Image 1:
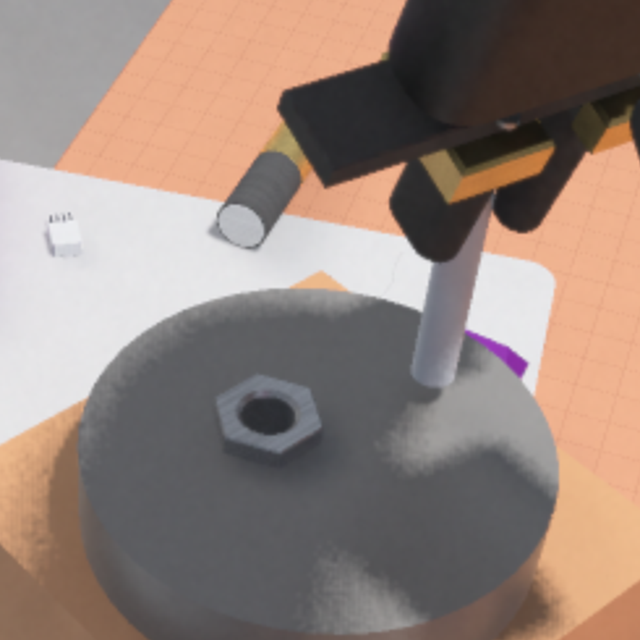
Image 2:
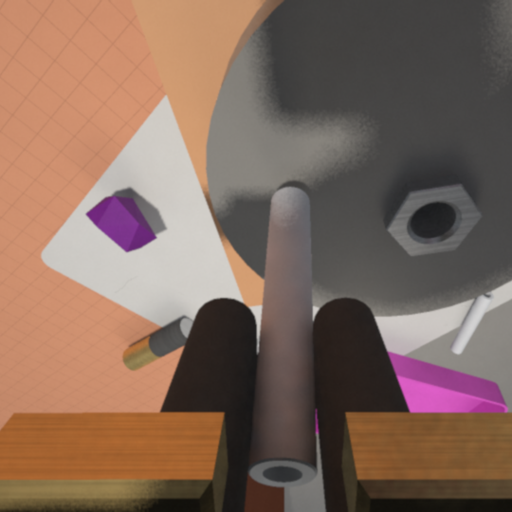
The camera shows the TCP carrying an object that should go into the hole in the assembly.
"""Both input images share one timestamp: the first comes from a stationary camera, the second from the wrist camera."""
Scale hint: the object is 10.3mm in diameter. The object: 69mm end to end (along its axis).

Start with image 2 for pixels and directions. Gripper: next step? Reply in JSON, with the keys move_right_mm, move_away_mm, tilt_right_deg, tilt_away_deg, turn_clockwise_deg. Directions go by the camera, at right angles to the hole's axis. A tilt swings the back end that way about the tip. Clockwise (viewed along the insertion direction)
{"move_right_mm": 36.4, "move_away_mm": 19.9, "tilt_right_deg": 2, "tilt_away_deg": -1, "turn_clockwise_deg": 0}
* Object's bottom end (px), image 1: (432, 372)
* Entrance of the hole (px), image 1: (268, 411)
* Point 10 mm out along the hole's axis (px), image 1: (271, 380)
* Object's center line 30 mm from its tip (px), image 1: (454, 269)
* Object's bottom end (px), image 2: (290, 203)
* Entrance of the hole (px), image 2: (434, 223)
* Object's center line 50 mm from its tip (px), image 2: (285, 362)
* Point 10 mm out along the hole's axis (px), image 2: (444, 246)
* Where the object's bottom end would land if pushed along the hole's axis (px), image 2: (290, 200)
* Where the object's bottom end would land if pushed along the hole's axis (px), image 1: (431, 377)
